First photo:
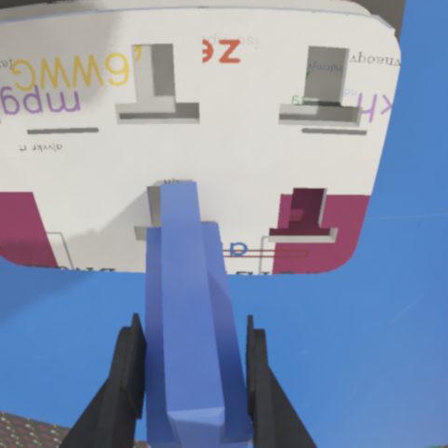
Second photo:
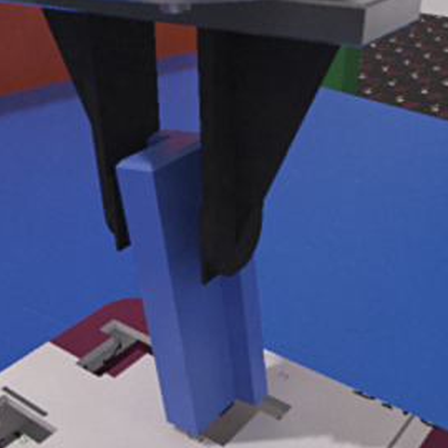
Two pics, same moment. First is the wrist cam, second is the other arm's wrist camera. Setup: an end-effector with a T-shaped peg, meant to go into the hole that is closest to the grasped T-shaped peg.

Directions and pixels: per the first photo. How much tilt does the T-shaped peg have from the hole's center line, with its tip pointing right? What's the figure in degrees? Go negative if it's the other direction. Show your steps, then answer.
Tip at [181, 210]
50 mm back along its center line: [190, 345]
If it were straight, that would be at [163, 346]
The difference has a component of 26.5 px right
At about 4.26 px/mm, that's 26.5 / 4.26 = 6.2 mm
Its rear end leans asin(6.2 / 50) = 7° that way, so its tip points left
Final answer: -7
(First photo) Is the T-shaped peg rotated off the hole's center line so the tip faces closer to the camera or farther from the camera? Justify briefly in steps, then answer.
Tip at [181, 210]
50 mm back along its center line: [190, 345]
If it were straight, that would be at [163, 346]
The difference has a component of 3.3 px closer to the camera
At about 2.2 px/mm, that's 3.3 / 2.2 = 1.5 mm
Its rear end leans asin(1.5 / 50) = 2° that way, so its tip points farther from the camera
Final answer: farther
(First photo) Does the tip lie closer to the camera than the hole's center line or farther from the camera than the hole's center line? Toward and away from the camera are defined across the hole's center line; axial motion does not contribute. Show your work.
The first photo: tip at [181, 210], hole at [166, 215]
The second photo: tip at [209, 407], hole at [232, 412]
Let g be the gap along the axis, d the offset away from the first photo's camera, and s the offset to the right in the first photo
s ≈ 4.3 mm
In the first photo it looks -2.4 mm out along the axis: 0.66 g + 0.75 d - 0.02 s = -2.4
In the second photo it looks -6.4 mm across the axis (right is positive): 0.73 d - 0.69 s = -6.4
Solving: g = 1.8 mm, d = -4.7 mm
Final answer: closer
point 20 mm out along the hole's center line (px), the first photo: [159, 259]
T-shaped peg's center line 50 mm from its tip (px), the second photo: [183, 242]
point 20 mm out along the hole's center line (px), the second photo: [232, 355]
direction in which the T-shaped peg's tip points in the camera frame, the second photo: [0.14, 0.86, 0.49]
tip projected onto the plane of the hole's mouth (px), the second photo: [209, 412]
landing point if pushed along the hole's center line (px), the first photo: [181, 206]
